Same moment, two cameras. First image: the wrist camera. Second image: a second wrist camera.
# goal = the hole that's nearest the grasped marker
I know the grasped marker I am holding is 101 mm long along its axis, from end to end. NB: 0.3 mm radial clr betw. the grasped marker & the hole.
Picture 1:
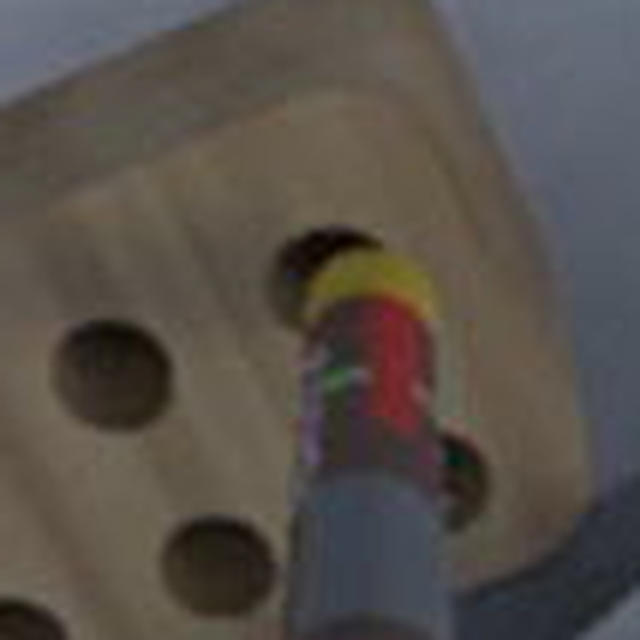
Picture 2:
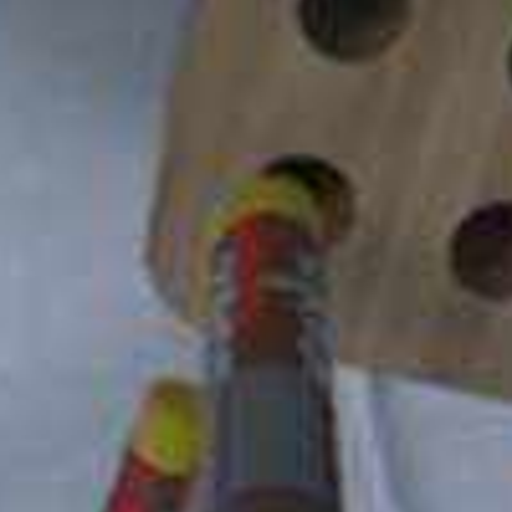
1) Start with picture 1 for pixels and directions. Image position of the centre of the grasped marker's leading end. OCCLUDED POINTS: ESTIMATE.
(370, 304)
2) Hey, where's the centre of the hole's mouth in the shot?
(331, 287)
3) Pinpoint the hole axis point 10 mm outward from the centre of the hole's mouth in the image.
(329, 332)
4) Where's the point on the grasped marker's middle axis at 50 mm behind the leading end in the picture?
(365, 602)
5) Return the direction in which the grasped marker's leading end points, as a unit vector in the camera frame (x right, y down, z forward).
[0.00, -0.38, 0.92]
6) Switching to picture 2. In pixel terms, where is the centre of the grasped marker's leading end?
(267, 221)
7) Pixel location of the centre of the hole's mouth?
(300, 207)
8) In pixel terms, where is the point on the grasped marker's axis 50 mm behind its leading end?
(270, 474)
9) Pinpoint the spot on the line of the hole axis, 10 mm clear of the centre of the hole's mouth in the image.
(302, 244)
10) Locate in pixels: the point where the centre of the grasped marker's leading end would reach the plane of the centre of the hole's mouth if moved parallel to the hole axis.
(266, 196)
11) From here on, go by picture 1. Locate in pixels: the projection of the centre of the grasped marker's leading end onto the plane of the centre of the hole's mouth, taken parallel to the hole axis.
(370, 274)
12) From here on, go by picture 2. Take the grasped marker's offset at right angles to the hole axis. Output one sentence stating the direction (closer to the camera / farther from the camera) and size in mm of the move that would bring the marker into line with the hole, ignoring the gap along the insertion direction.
Move it 1.4 mm farther from the camera.
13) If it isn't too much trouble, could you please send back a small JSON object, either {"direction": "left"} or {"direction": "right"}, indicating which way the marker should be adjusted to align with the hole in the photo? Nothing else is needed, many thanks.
{"direction": "right"}
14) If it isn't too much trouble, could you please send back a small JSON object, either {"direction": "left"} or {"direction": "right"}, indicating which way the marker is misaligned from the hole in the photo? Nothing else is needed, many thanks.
{"direction": "left"}
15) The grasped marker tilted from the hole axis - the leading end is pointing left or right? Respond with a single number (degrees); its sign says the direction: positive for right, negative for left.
0
